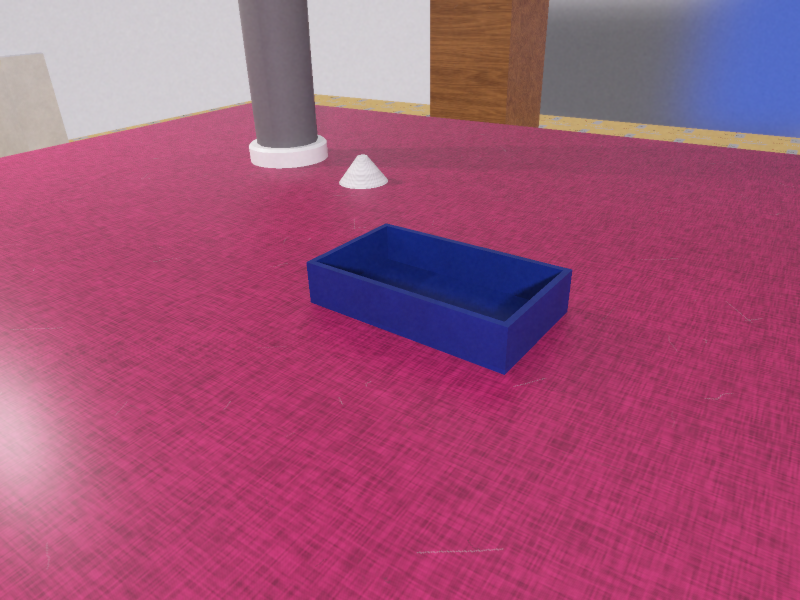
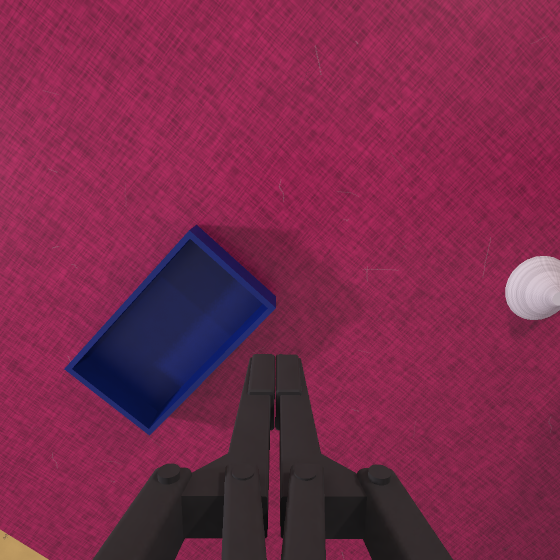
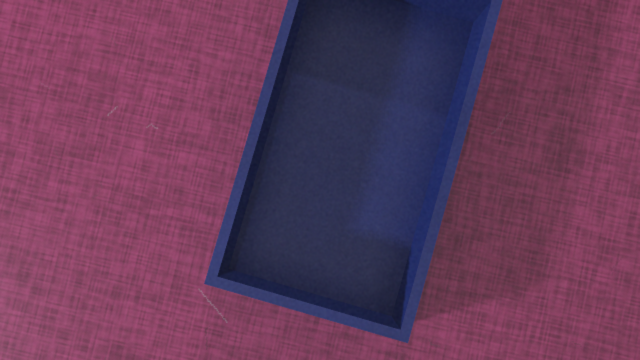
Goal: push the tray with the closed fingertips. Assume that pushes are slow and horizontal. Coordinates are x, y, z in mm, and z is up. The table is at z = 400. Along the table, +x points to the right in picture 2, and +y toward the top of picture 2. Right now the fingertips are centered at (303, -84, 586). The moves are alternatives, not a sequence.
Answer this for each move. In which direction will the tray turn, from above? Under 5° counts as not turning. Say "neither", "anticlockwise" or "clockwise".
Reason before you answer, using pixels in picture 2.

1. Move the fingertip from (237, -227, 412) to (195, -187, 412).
Center of mass: (174, 329)
Path: (193, 439) to (135, 393)
Looking along the push, its line passes 59 mm left of the center of mass.
Pushing on the left turns it clockwise.
Answer: clockwise

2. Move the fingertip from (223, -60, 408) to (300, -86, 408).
Center of mass: (174, 329)
Path: (162, 228) to (271, 264)
Looking along the push, its line passes 70 mm left of the center of mass.
Pushing on the left turns it clockwise.
Answer: clockwise

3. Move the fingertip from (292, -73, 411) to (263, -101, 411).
Center of mass: (174, 329)
Path: (260, 247) to (220, 285)
Looking along the push, its line passes 1 mm left of the center of mass.
That leaves almost no lever to turn it.
Answer: neither
